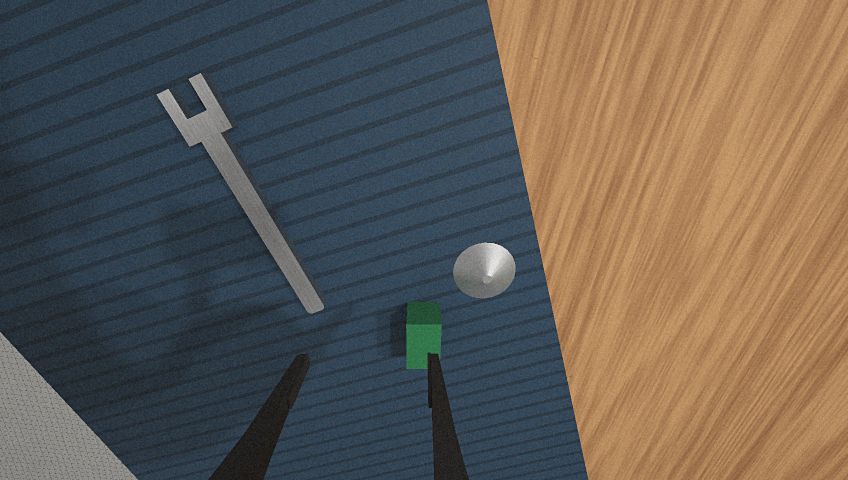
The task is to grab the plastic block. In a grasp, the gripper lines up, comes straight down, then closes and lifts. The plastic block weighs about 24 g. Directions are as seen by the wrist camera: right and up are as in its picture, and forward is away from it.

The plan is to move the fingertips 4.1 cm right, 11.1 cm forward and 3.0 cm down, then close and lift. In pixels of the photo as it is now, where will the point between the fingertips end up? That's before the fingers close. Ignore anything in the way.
(448, 348)

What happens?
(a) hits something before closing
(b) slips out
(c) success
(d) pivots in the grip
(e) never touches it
a
